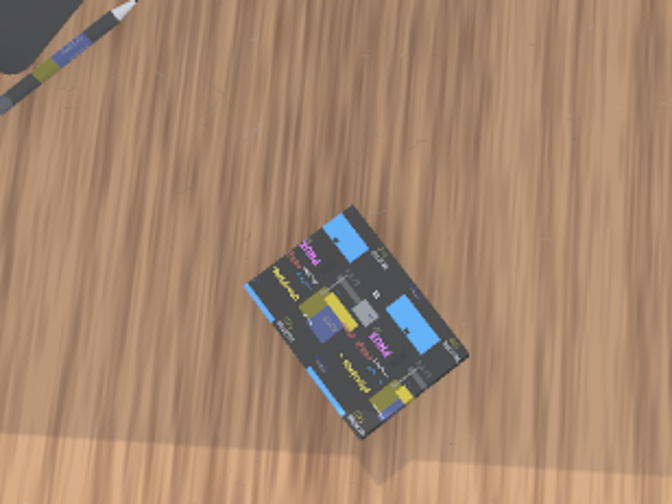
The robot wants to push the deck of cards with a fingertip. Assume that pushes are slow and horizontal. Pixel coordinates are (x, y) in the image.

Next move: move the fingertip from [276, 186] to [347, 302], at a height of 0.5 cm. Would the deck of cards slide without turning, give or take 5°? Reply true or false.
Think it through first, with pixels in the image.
In the image, it goes mostly down.
The center of mass is at [358, 321].
The push's line passes through the center of mass.
Pushing down, through the center of mass, slides it with almost no turn.
Answer: true
